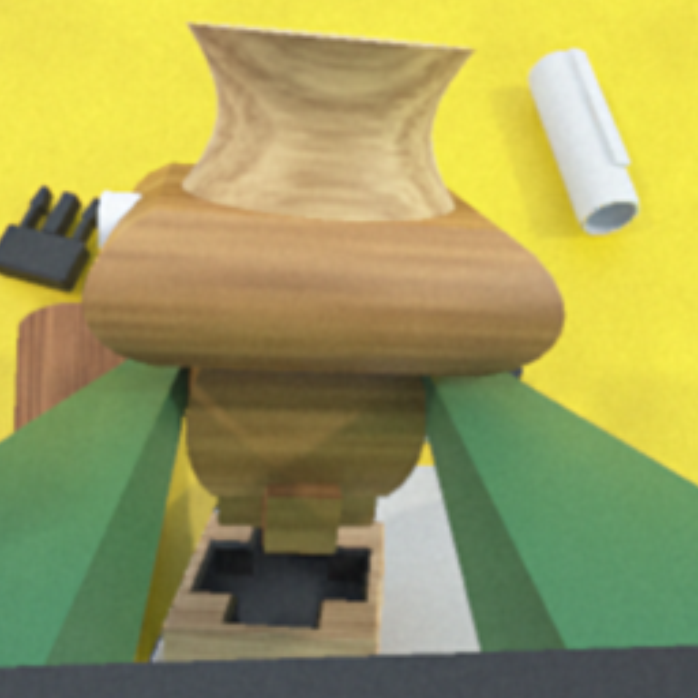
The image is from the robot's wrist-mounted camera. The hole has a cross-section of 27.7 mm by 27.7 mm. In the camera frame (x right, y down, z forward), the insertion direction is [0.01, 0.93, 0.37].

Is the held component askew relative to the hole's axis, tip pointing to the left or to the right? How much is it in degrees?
left, 5°

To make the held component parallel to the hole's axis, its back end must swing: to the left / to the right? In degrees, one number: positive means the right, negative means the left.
-5

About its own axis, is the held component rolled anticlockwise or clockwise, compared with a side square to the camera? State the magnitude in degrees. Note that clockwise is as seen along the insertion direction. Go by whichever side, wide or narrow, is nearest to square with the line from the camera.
anticlockwise, 7°

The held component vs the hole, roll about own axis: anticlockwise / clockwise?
anticlockwise

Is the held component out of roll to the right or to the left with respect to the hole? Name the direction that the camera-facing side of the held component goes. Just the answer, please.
right

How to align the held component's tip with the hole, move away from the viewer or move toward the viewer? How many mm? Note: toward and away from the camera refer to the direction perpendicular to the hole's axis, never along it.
away, 3 mm

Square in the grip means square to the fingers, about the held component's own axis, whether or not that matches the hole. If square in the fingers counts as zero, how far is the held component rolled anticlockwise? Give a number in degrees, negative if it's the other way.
5
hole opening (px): (284,569)
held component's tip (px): (293,509)
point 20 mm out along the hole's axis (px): (280,467)
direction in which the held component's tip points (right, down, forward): [-0.09, 0.92, 0.38]
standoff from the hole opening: 14 mm
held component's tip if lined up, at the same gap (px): (281,499)
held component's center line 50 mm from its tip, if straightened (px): (285,203)
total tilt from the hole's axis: 5°
